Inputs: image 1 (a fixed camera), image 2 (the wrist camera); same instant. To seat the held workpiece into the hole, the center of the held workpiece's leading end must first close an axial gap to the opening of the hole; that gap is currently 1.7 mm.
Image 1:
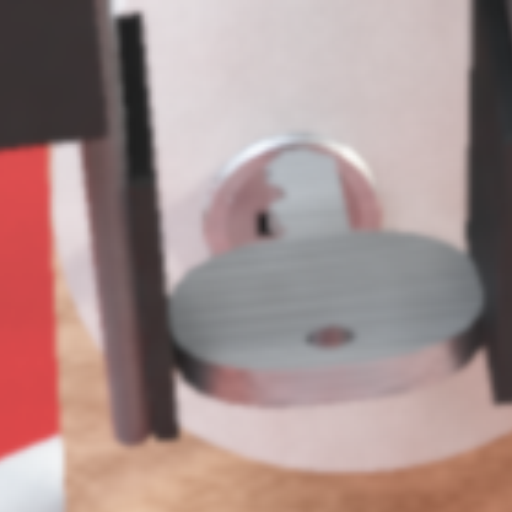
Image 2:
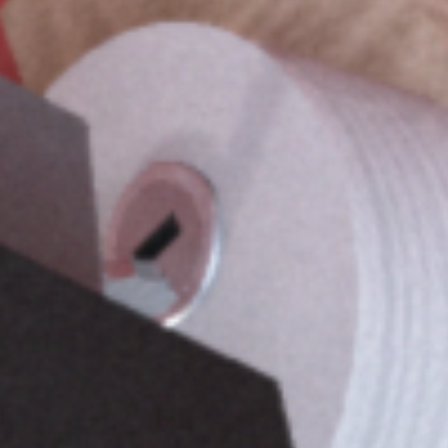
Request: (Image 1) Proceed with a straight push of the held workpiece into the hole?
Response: No. Roll the held workpiece 4° clockwise, as seen from its back end. Shift the held workpiece 1 mm left and 7 mm away from the camera. Then guide it straight in.
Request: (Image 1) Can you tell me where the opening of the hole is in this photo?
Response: (293, 222)
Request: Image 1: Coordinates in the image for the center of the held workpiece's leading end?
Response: (296, 162)
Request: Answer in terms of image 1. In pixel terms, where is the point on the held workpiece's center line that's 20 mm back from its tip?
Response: (312, 250)
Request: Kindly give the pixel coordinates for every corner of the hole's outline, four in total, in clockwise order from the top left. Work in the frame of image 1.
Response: (255, 211), (330, 207), (330, 234), (255, 238)
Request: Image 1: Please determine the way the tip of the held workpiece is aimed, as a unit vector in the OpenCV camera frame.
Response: [0.07, -0.59, 0.81]
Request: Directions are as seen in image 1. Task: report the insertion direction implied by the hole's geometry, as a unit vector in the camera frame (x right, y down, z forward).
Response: [0.07, -0.59, 0.81]
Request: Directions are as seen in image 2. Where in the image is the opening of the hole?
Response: (157, 242)
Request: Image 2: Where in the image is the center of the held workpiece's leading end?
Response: (166, 296)
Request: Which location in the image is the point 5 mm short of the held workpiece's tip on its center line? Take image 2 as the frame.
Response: (127, 288)
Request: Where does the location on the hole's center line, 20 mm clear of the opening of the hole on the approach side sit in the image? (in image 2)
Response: (1, 207)
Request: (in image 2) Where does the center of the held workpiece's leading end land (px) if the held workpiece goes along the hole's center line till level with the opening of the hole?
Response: (179, 298)
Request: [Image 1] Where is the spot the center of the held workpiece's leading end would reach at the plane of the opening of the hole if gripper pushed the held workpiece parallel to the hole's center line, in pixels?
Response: (294, 155)
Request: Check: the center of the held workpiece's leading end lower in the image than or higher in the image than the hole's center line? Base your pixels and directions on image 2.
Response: lower
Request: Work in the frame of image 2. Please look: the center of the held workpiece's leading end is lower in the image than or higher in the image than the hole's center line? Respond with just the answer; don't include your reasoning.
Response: lower
